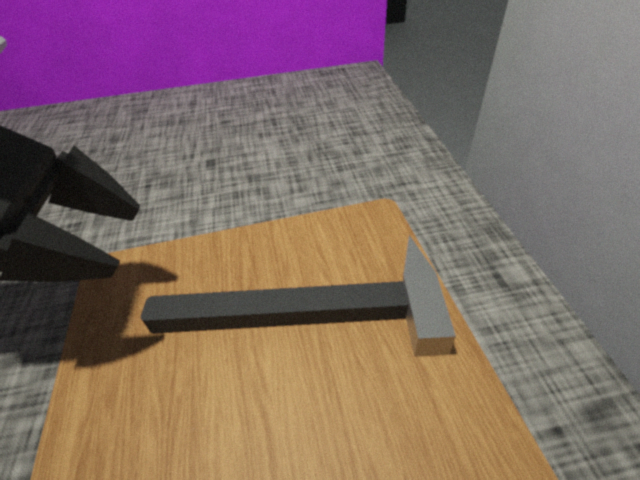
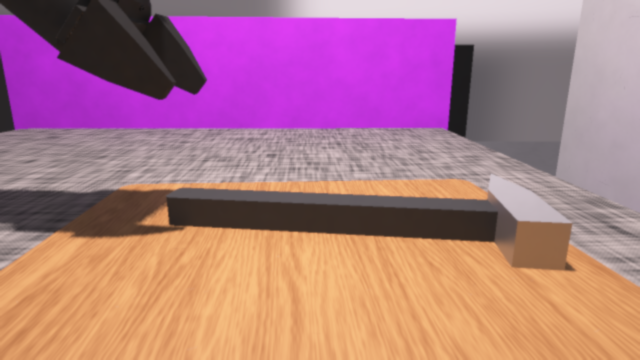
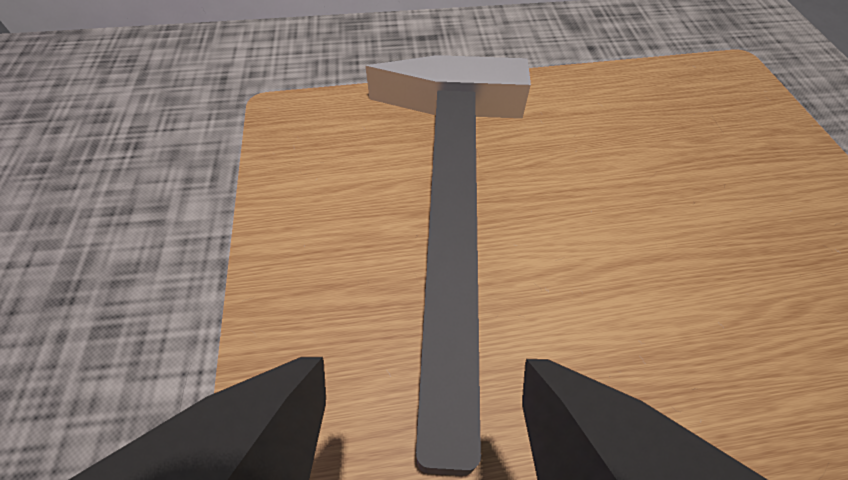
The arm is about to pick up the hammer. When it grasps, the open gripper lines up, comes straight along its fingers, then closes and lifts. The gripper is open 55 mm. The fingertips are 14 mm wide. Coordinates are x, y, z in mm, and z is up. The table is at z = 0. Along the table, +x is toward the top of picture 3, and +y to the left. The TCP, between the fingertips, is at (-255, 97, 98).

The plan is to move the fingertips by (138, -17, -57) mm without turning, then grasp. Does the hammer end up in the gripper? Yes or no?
No

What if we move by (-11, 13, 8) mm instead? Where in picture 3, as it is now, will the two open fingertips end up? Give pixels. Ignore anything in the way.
(263, 415) and (484, 417)

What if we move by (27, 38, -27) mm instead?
(242, 326) and (394, 328)

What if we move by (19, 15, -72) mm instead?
(326, 383) and (452, 385)

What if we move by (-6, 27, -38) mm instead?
(264, 428) and (425, 430)

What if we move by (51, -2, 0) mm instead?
(348, 228) and (509, 229)

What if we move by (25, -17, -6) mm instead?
(390, 304) and (562, 305)

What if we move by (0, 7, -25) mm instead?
(316, 401) and (486, 403)

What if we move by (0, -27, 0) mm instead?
(423, 379) and (621, 381)
